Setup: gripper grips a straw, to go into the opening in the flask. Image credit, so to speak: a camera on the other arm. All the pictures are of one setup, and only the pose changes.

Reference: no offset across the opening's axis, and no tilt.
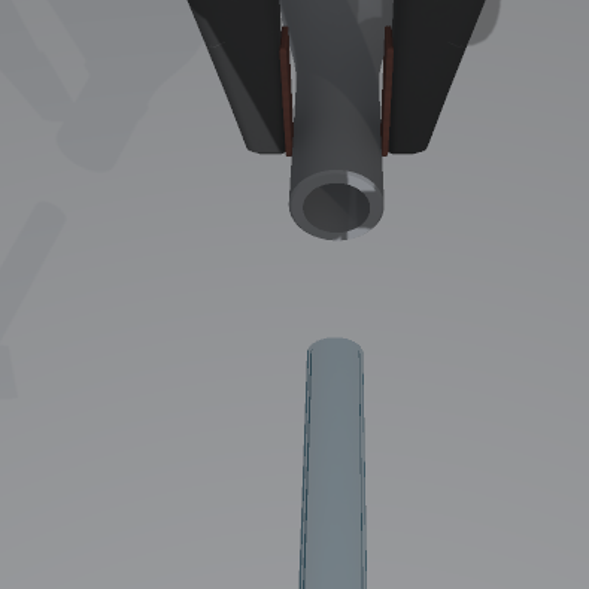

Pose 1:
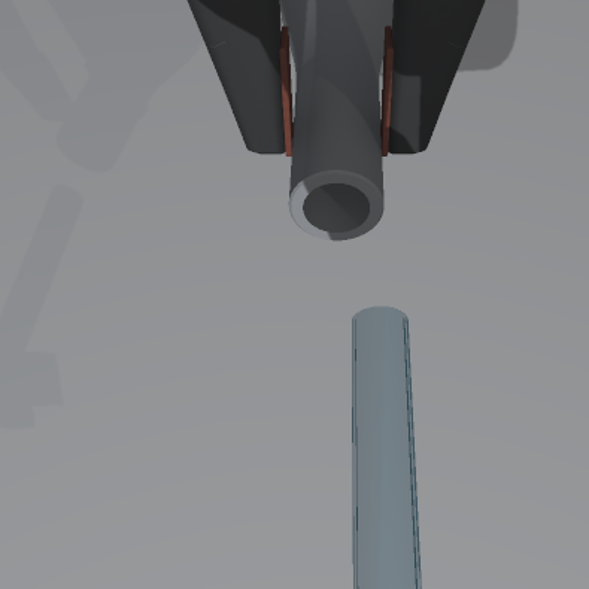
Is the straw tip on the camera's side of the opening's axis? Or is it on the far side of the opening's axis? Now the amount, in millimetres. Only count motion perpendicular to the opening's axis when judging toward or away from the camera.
3 mm to the camera's side

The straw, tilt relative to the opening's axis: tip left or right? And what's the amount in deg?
0 degrees

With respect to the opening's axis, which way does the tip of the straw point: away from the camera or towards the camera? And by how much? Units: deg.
6 degrees towards

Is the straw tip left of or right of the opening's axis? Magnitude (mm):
6 mm right

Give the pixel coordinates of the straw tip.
(379, 322)

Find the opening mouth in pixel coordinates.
(336, 208)

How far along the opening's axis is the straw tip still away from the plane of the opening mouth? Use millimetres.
25 mm

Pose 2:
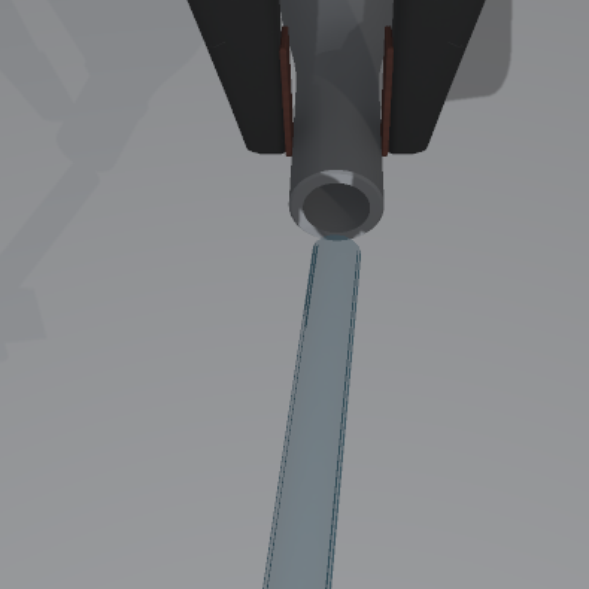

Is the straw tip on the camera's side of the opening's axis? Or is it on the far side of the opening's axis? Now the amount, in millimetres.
3 mm to the far side

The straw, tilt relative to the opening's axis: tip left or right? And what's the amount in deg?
4 degrees right

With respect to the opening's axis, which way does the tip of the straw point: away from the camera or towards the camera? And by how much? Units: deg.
3 degrees away

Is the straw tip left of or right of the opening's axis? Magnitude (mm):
0 mm

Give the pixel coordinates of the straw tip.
(336, 253)

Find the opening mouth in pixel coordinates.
(336, 208)

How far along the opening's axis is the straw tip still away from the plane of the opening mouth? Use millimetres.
6 mm

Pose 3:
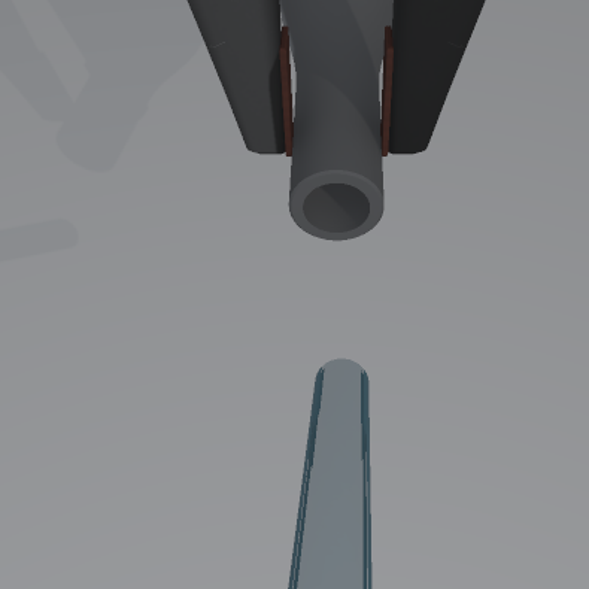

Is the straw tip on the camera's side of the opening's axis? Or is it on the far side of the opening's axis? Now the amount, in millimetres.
6 mm to the far side

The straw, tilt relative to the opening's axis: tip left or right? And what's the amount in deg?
2 degrees right

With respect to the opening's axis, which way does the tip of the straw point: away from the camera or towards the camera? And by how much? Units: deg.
30 degrees away

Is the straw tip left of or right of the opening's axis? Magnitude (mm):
1 mm right

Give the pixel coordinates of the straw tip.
(341, 383)

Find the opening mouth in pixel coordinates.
(336, 208)

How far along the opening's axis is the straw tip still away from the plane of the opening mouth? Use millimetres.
29 mm

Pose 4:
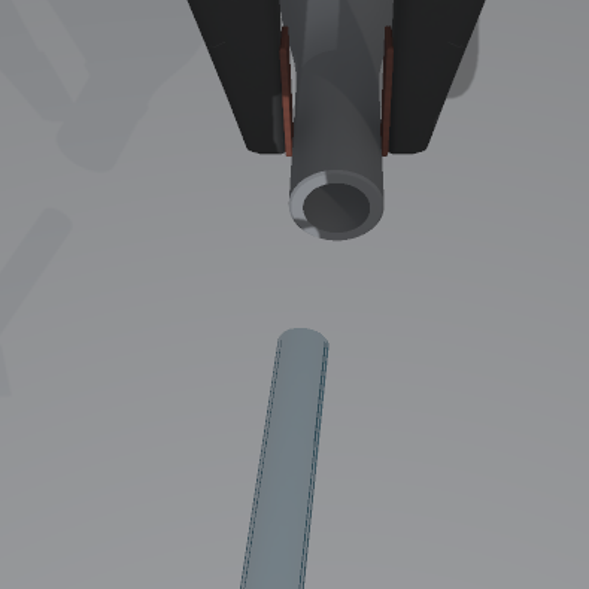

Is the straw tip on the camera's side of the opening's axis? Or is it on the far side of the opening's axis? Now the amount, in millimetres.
7 mm to the far side

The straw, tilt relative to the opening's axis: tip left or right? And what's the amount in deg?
4 degrees right

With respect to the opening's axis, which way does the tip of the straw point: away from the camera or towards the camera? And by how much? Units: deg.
1 degree away

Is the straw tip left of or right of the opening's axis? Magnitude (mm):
4 mm left

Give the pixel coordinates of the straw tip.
(303, 343)

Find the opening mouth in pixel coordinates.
(336, 208)

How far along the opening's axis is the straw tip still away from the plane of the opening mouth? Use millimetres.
21 mm

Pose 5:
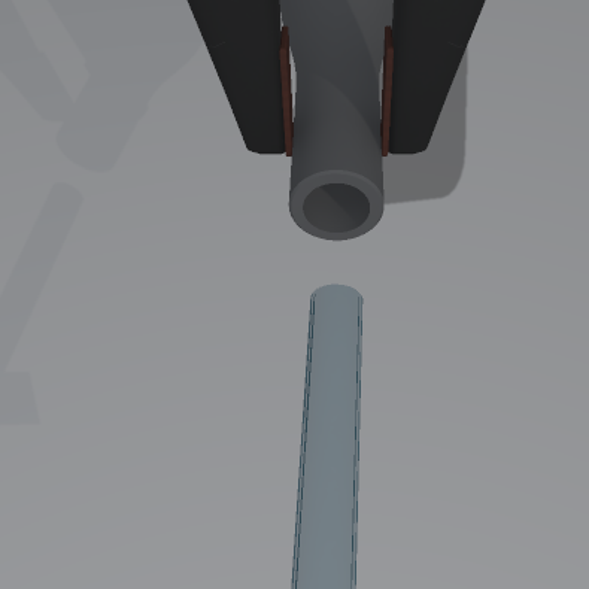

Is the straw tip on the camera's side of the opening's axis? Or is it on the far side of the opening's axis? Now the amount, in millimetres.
2 mm to the far side

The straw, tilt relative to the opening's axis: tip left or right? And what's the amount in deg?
2 degrees right

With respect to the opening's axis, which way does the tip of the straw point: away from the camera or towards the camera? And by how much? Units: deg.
5 degrees towards

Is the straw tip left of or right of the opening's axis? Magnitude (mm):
0 mm

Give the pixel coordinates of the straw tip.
(336, 299)

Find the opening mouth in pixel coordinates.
(336, 208)

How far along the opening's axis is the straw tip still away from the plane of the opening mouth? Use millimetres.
17 mm

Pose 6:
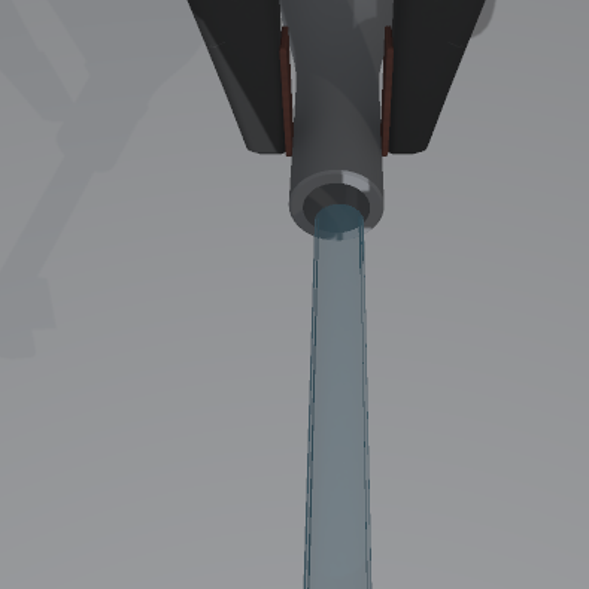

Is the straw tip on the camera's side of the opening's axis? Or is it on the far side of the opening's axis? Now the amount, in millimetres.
0 mm

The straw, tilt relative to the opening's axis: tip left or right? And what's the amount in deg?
0 degrees

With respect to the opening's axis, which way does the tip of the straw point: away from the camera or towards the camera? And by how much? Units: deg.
0 degrees

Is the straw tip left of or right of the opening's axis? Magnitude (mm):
0 mm

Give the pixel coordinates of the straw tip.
(339, 222)

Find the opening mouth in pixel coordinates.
(336, 208)

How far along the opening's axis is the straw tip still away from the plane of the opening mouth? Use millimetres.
3 mm

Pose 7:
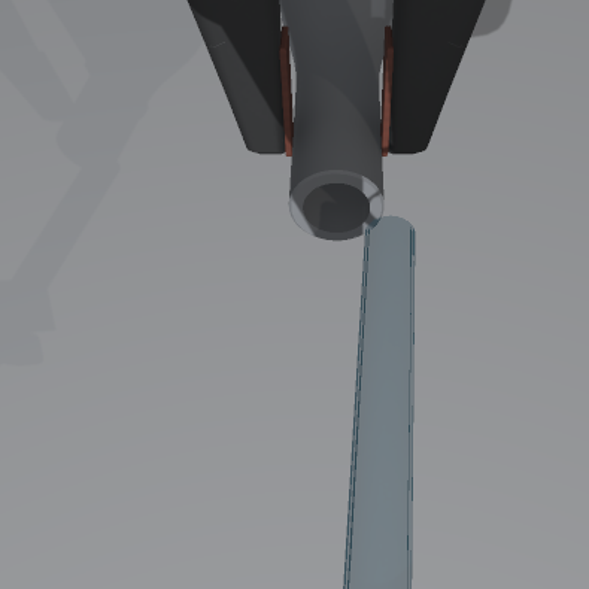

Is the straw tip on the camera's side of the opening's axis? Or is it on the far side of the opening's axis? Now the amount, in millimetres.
0 mm

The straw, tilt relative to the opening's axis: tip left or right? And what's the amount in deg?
3 degrees right

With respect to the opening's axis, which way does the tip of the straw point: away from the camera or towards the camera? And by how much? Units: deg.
0 degrees

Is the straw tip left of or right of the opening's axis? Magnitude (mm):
8 mm right

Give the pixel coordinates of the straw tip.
(390, 233)

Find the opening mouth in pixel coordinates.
(336, 208)

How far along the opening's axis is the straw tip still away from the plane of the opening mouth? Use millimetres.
6 mm
